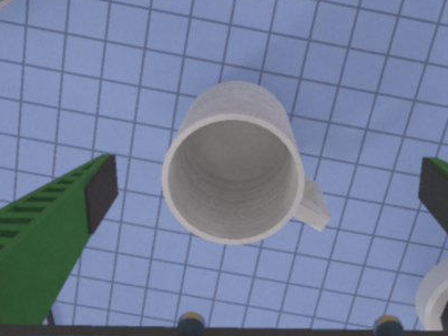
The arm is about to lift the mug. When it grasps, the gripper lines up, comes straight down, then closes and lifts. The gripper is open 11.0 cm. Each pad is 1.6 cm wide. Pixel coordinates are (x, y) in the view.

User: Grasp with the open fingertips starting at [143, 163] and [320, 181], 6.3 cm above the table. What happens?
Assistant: It's held firmly, and lifts cleanly.
